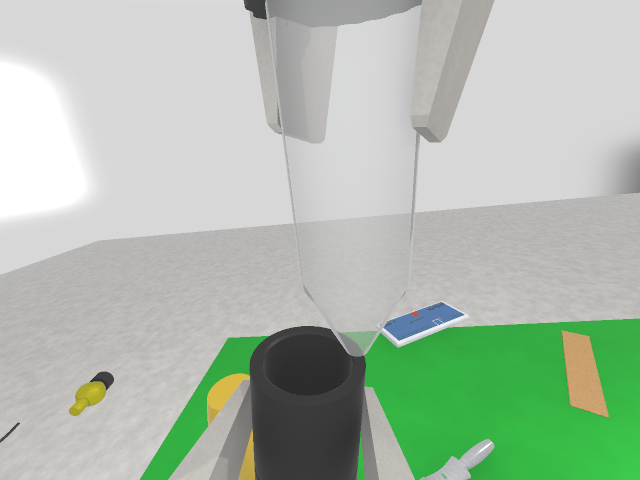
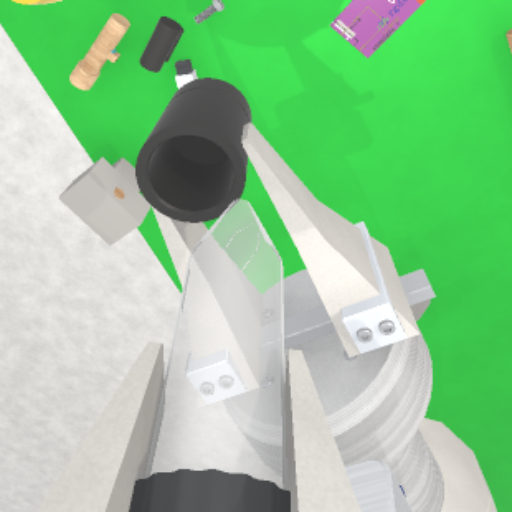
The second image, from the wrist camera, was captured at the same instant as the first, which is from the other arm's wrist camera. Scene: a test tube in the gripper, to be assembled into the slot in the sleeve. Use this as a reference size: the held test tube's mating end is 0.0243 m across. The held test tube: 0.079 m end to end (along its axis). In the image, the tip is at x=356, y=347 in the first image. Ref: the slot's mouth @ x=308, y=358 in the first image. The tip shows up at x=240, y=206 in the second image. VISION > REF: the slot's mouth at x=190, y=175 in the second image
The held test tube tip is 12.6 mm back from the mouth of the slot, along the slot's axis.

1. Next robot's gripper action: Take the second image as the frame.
Swing the test tube's rear end 2° left and 11° closer to the camera, pivoting on its tip. Move the test tube 17.2 mm left. Then guide it straight in.
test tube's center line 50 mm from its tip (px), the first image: x=350, y=147
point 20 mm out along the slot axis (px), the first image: x=309, y=300
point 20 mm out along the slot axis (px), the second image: x=179, y=209
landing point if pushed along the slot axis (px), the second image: x=243, y=185
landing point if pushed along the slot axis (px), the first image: x=354, y=387
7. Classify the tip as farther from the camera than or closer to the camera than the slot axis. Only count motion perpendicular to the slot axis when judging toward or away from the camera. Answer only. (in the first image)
closer
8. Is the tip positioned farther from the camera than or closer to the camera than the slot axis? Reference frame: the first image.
closer
